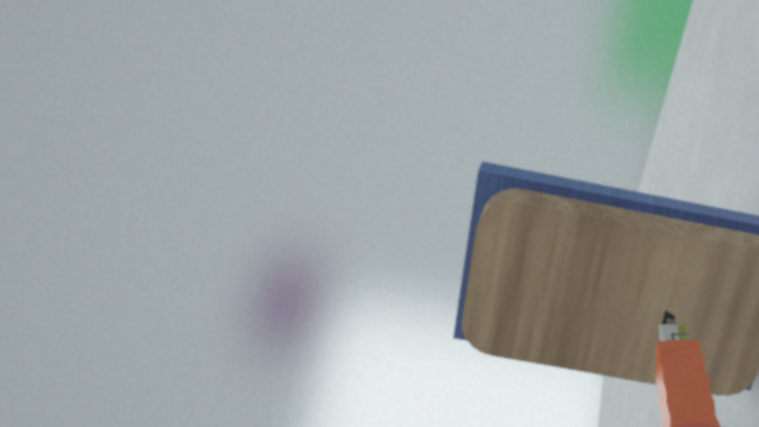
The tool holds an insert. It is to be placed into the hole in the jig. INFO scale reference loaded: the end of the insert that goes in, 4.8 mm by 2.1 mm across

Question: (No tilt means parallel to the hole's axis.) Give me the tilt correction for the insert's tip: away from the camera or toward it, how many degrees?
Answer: Away from the camera, 3°
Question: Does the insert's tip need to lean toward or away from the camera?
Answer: It needs to lean away from the camera.
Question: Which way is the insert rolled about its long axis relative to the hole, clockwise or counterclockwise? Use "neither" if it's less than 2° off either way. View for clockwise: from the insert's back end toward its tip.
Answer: Counterclockwise
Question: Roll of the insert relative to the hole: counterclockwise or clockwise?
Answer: Counterclockwise
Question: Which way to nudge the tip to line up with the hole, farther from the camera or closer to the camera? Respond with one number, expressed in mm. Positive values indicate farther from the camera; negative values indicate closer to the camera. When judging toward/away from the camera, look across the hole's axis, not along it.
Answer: 1.5
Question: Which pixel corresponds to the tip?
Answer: (671, 325)
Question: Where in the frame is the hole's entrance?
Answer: (668, 321)
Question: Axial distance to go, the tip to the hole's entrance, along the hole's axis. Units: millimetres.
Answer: 5.0 mm
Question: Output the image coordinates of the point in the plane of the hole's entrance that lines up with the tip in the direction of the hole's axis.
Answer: (669, 316)
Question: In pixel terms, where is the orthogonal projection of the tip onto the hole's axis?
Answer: (669, 331)
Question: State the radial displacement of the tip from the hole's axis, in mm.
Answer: 1.6 mm
